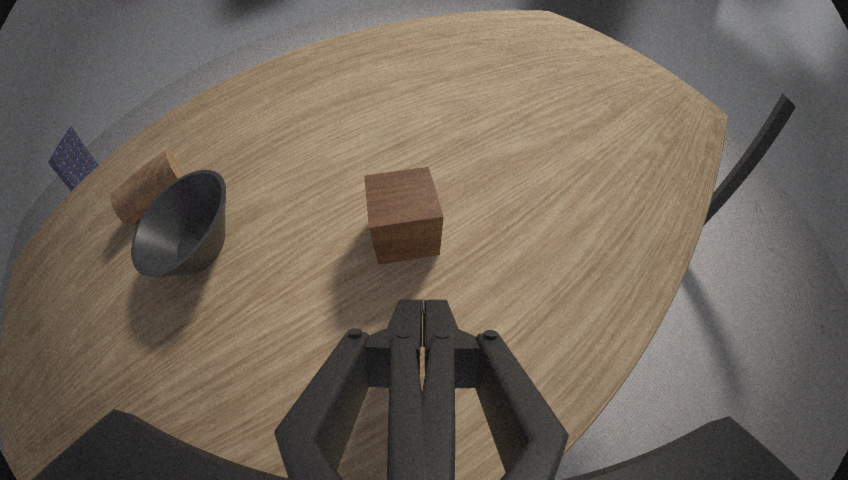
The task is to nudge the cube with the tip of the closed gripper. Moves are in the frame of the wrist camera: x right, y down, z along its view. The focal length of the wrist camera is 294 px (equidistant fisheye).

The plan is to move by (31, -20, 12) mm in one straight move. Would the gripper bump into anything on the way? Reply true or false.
false
